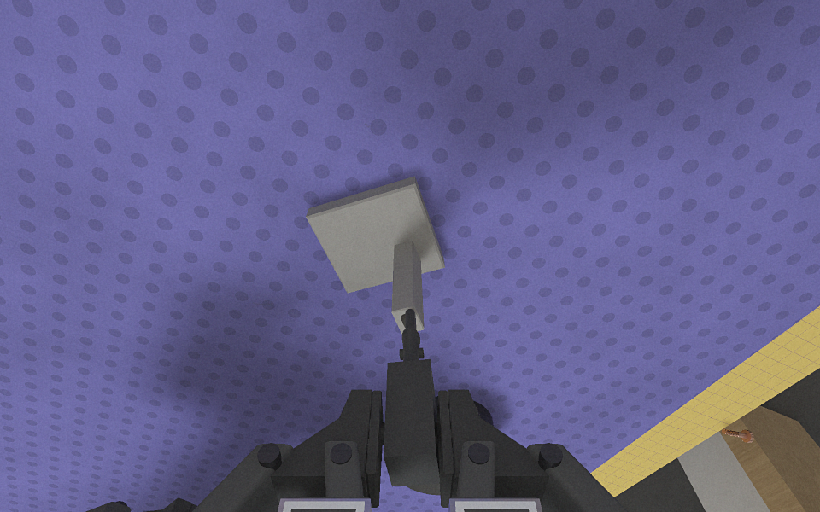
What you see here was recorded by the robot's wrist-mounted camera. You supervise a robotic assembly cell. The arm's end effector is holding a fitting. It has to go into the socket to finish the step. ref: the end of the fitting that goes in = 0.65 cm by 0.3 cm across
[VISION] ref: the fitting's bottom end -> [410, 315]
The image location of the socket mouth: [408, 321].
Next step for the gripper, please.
Twist the fitting 11° counterclockwise, as seen from its tail end. Shift the fitting 0.9 mm left and 4.5 mm away from the camera. Then push it straight in.
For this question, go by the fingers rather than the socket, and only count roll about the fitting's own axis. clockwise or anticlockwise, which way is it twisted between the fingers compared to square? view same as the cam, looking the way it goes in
anticlockwise
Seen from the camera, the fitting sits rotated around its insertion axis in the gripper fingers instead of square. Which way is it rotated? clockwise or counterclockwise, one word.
counterclockwise
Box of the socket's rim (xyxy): [400, 313, 415, 329]
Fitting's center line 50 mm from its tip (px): [413, 467]
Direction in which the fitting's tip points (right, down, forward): [-0.01, -0.59, 0.81]
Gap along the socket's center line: 2.0 mm
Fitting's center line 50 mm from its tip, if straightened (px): [412, 466]
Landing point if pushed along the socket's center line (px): [410, 311]
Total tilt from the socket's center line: 0°
